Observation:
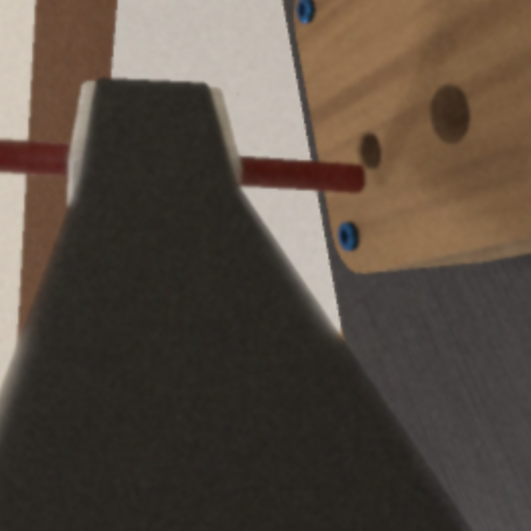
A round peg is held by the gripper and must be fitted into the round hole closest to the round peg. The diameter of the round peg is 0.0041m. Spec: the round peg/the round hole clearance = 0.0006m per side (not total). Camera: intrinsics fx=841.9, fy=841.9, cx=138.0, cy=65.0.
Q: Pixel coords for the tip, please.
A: [358, 178]
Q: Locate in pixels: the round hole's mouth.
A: [368, 151]
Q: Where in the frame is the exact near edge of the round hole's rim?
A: [379, 150]
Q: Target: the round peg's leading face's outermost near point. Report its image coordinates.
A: [367, 178]
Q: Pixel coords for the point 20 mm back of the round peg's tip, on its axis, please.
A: [228, 170]
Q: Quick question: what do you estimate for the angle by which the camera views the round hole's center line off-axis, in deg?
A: 57
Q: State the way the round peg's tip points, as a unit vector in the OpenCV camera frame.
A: [0.94, 0.10, 0.33]
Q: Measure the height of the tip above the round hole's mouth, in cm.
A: 0.27
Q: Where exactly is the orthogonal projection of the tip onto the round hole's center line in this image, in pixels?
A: [352, 152]
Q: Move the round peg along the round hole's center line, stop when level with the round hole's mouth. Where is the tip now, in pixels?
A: [375, 177]
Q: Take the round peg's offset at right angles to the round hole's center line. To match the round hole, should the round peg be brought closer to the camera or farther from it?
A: Farther
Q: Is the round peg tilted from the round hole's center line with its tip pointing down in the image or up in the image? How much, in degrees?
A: 6 degrees down
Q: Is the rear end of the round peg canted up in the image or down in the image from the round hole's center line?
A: Up
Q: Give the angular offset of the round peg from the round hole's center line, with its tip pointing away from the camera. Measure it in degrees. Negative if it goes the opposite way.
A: 3
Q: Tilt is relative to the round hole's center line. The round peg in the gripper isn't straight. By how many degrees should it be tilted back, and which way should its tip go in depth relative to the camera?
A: 3°, tip toward the camera
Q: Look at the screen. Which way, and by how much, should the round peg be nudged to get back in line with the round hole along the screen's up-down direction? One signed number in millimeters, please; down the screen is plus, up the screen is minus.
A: -3.7 mm
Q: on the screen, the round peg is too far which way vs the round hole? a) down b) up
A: a
